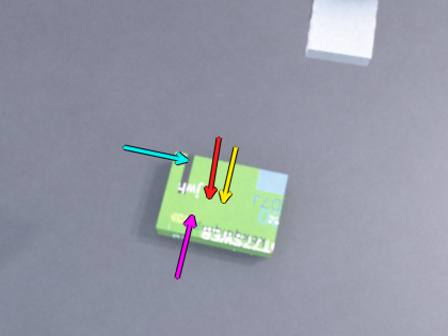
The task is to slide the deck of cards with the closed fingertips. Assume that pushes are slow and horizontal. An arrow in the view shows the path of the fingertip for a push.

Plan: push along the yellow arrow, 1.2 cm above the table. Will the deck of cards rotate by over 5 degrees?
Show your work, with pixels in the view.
The push goes from (235, 148) to (223, 201).
In the view, it goes mostly down.
The center of mass is at (222, 204).
The push's line passes through the center of mass.
Pushing down, through the center of mass, slides it with almost no turn.
Answer: No.
